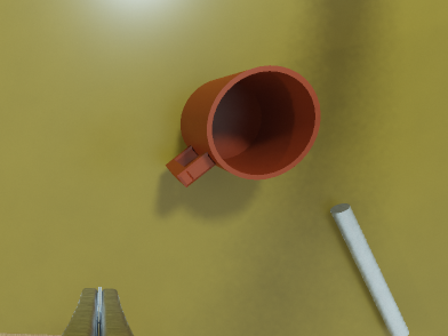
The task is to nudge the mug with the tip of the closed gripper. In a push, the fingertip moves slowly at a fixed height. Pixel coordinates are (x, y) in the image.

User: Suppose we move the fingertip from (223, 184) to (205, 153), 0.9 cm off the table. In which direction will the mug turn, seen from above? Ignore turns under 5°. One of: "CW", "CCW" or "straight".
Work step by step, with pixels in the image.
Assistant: In the image, it goes mostly up.
The center of mass is at (230, 127). Projected to the push's height, it's at (219, 126).
The push's line passes left of the center of mass.
Pushing up, left of the center of mass, turns it clockwise.
Answer: CW
